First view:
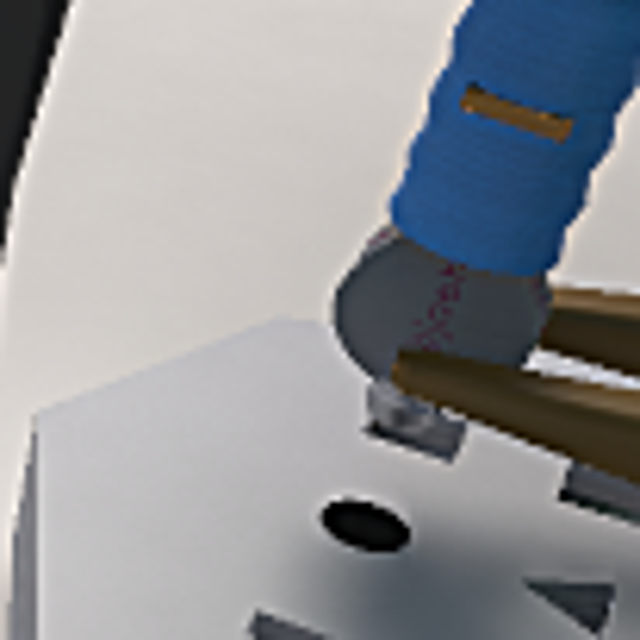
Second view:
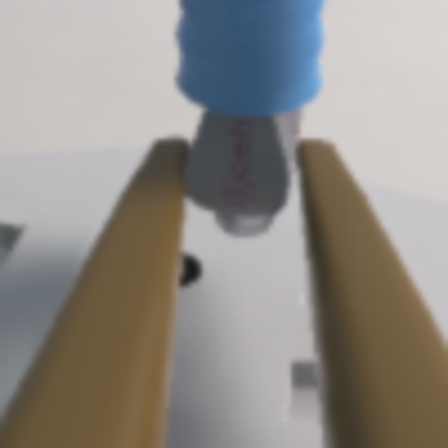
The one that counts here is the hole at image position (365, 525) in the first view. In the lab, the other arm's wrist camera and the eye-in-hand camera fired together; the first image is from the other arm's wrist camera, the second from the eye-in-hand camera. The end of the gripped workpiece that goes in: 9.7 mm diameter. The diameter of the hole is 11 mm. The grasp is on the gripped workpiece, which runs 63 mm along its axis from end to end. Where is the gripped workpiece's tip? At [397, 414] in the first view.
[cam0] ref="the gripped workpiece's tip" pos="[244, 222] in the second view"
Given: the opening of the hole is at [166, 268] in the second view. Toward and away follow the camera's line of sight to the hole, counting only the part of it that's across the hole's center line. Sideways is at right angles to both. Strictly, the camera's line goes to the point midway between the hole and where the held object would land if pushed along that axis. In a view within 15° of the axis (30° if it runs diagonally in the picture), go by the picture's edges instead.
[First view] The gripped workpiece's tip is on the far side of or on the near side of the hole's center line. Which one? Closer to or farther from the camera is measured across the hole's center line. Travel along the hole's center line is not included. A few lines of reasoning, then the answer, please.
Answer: The first view: tip at [397, 414], hole at [365, 525]
The second view: tip at [244, 222], hole at [166, 268]
Let g be the gap along the axis, d the offset away from the first view's camera, and s the offset to the right in the first view
s ≈ -0.4 mm
In the first view it looks 15.3 mm out along the axis: 0.85 g + 0.53 d = 15.3
In the second view it looks 12.5 mm across the axis (right is positive): 0.99 d - 0.11 s = 12.5
Solving: g = 10.2 mm, d = 12.6 mm
Final answer: far side
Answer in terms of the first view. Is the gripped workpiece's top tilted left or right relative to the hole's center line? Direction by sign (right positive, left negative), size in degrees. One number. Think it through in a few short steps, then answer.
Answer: Tip at [397, 414]
50 mm back along its center line: [542, 64]
If it were straight, that would be at [510, 56]
The difference has a component of 32.9 px right
At about 8.85 px/mm, that's 32.9 / 8.85 = 3.7 mm
Its top leans asin(3.7 / 50) = 4° that way, so its tip points left
Final answer: 4
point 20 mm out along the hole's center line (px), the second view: [165, 170]
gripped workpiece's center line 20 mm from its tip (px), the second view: [247, 122]
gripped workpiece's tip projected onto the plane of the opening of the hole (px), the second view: [243, 271]
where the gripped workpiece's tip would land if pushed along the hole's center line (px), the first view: [377, 478]
